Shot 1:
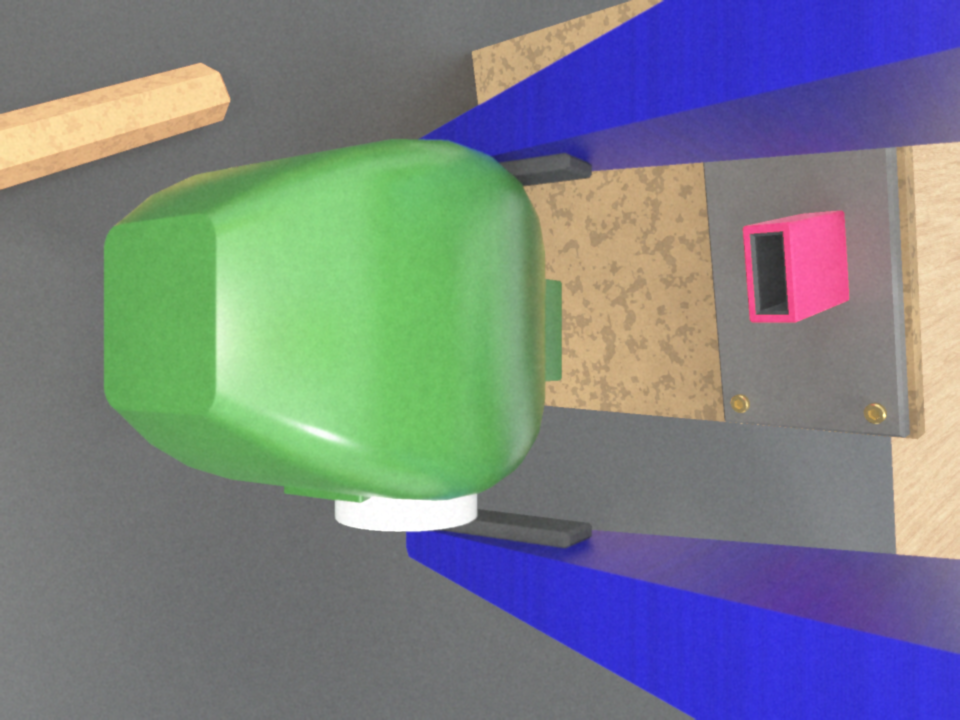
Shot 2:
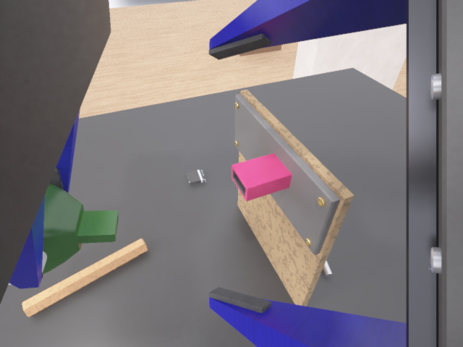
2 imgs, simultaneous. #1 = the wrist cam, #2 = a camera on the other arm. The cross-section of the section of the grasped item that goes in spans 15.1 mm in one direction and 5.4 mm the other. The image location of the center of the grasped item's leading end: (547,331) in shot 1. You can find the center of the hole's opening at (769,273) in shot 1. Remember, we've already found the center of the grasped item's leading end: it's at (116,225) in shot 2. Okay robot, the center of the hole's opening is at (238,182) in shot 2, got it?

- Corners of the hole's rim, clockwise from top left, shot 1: (753,236), (780,234), (785,311), (758,311)
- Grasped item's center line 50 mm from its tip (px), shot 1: (316,322)
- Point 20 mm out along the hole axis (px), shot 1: (719,289)
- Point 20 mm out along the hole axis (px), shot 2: (203,193)
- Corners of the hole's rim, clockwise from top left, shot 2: (233,170), (244,188), (244,196), (233,177)
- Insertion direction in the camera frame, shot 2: [0.92, -0.26, 0.29]
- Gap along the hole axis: 64.6 mm
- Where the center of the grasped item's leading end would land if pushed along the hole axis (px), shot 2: (238,188)
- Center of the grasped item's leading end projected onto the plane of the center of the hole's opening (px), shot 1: (747,272)
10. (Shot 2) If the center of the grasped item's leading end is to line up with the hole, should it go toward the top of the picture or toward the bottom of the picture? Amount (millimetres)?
Up, 2.8 mm
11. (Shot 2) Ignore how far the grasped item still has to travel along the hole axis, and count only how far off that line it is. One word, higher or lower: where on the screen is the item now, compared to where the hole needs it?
lower
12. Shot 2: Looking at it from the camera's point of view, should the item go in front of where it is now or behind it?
front
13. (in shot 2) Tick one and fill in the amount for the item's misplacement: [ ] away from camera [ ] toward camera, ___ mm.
Away from camera, 3.9 mm
